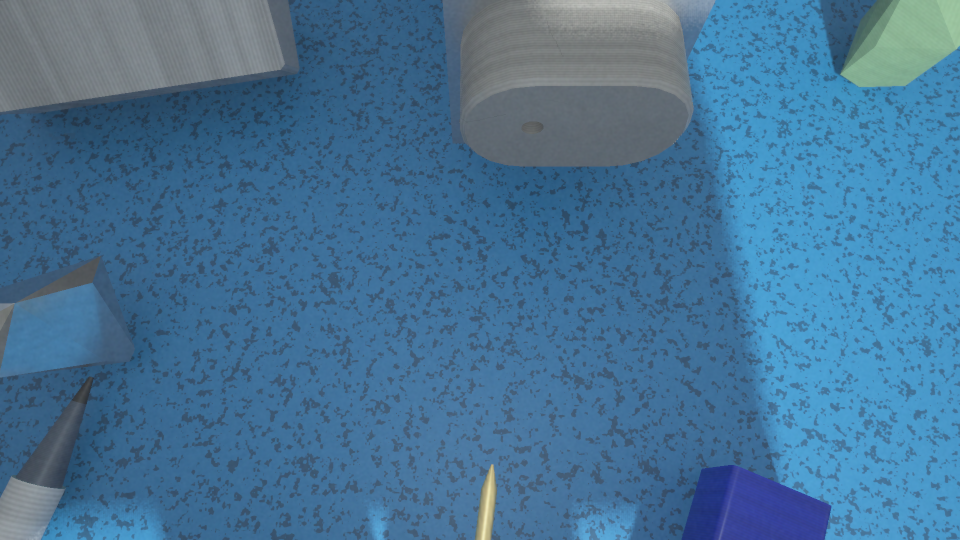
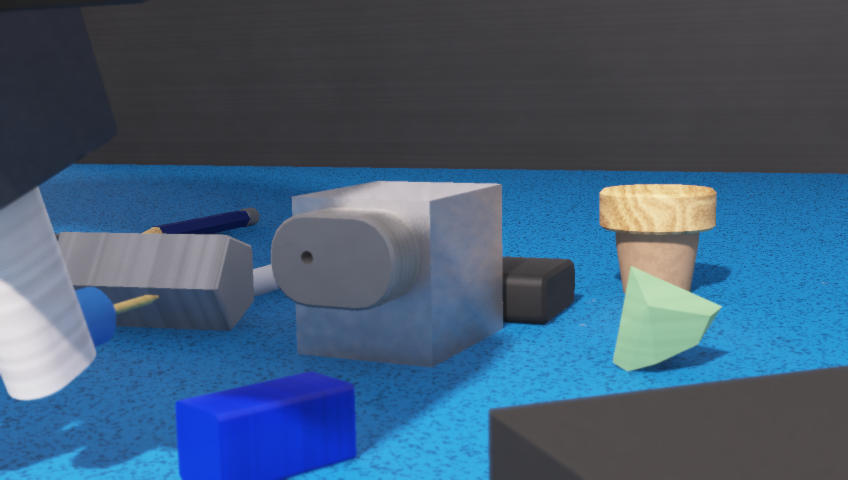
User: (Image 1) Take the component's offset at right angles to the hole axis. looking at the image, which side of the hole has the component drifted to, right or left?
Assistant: left
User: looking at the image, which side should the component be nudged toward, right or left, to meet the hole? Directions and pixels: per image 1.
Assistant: right
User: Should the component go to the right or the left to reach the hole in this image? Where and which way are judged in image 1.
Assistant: The right
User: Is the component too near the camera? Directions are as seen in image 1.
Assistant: No
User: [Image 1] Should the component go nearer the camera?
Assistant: Yes
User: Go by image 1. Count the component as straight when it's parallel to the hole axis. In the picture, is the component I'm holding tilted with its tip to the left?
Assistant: No
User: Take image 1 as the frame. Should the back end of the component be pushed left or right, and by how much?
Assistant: Right, 8°
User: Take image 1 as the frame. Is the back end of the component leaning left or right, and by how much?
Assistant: Left, 8°
